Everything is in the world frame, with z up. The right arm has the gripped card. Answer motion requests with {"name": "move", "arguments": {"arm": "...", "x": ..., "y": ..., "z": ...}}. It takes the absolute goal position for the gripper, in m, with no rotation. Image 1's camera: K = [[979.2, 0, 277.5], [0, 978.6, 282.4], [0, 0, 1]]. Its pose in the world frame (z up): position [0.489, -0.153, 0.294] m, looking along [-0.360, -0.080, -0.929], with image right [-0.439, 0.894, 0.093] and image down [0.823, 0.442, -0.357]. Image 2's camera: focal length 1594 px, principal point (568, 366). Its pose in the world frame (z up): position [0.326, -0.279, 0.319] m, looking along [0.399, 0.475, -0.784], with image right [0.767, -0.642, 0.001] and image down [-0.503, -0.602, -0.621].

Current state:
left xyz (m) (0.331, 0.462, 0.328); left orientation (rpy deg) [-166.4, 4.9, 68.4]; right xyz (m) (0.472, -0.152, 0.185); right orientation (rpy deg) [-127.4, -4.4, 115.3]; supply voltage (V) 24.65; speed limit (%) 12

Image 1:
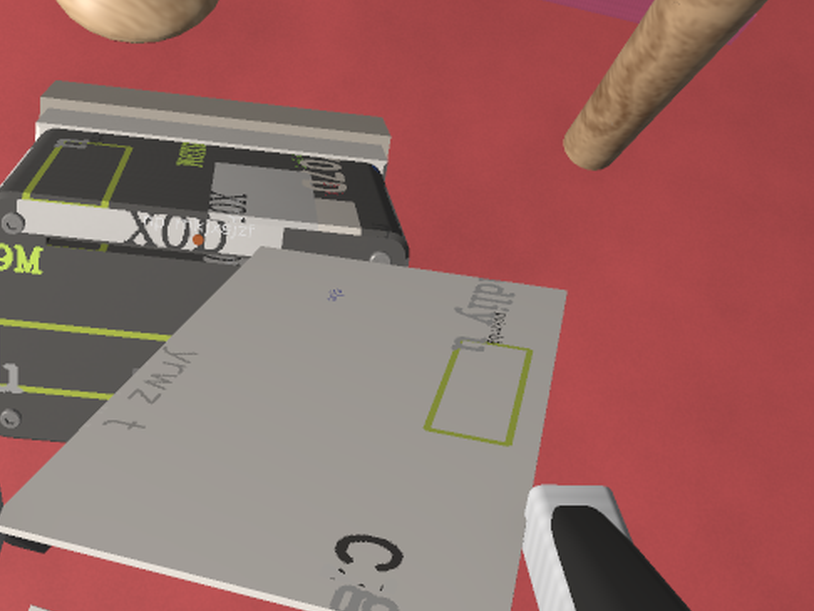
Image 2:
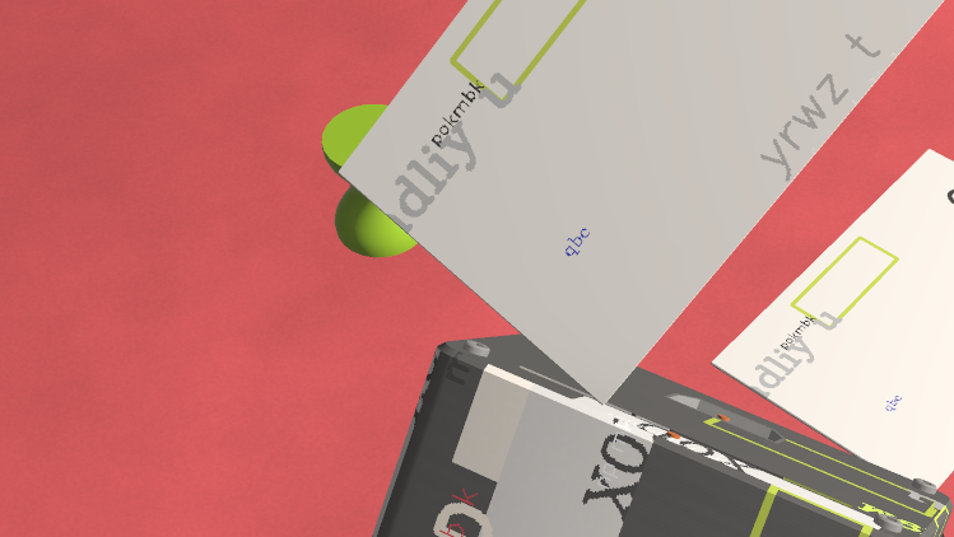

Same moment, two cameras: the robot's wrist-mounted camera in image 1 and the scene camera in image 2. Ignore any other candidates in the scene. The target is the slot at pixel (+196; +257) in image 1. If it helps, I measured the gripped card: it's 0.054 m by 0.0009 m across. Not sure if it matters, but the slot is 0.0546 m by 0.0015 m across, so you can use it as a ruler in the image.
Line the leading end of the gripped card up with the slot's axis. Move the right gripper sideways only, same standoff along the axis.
{"name": "move", "arguments": {"arm": "right", "x": 0.490, "y": -0.185, "z": 0.181}}

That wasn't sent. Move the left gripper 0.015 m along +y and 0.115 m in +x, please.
{"name": "move", "arguments": {"arm": "left", "x": 0.446, "y": 0.477, "z": 0.328}}
